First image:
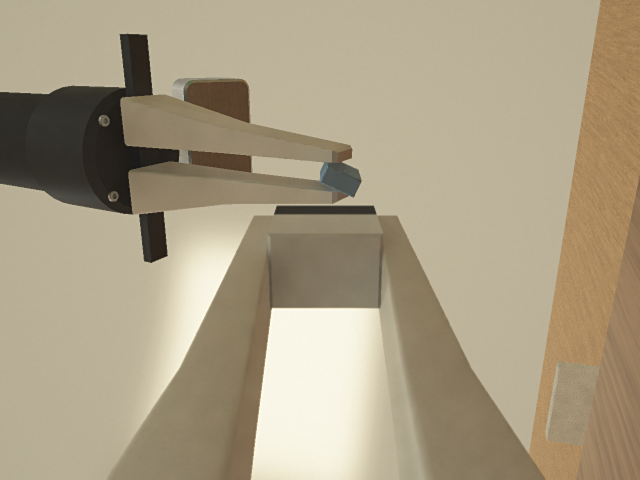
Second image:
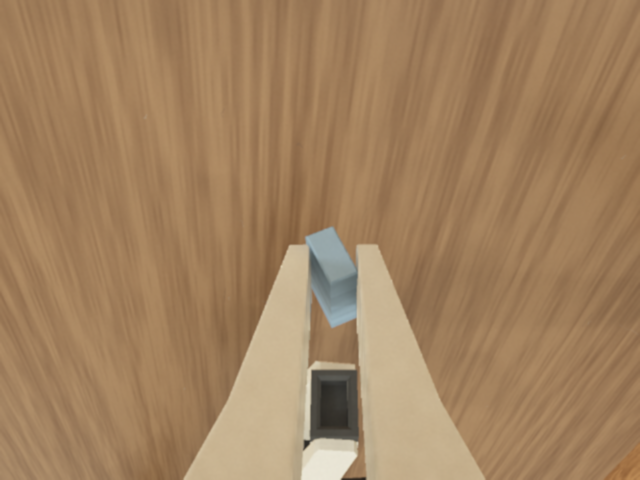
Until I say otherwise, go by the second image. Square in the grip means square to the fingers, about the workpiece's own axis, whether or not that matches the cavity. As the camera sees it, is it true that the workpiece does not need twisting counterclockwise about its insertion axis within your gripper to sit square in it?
Yes
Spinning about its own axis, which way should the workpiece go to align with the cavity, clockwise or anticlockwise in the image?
It should go clockwise.
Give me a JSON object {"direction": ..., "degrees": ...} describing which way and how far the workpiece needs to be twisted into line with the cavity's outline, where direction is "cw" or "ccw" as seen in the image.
{"direction": "cw", "degrees": 24.5}
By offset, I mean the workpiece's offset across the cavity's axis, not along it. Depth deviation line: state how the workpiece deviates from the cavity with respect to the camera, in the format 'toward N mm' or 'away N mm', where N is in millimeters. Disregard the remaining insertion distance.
away 5.7 mm
